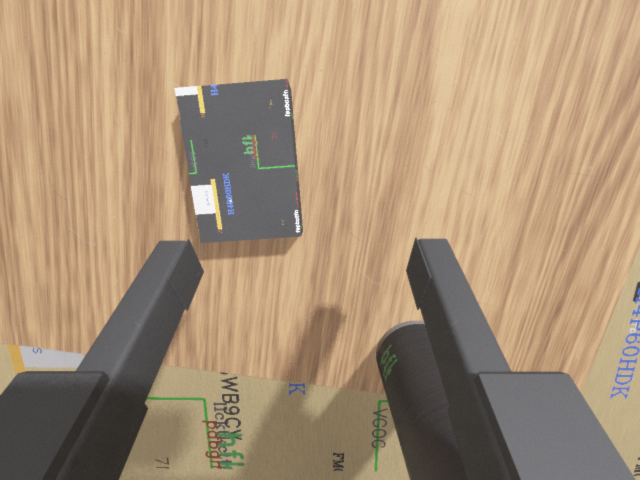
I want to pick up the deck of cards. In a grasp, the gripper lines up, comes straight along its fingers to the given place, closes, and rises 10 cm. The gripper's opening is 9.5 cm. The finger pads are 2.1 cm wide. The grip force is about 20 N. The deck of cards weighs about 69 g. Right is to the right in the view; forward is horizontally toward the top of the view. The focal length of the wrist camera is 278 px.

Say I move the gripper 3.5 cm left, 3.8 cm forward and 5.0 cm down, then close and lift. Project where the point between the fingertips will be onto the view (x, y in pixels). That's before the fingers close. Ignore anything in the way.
[250, 171]

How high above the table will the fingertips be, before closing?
0.7 cm

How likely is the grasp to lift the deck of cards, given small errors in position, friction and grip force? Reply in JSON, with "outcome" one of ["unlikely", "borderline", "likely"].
{"outcome": "likely"}

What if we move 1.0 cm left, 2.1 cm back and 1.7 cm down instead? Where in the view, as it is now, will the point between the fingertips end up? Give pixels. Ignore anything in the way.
[287, 285]
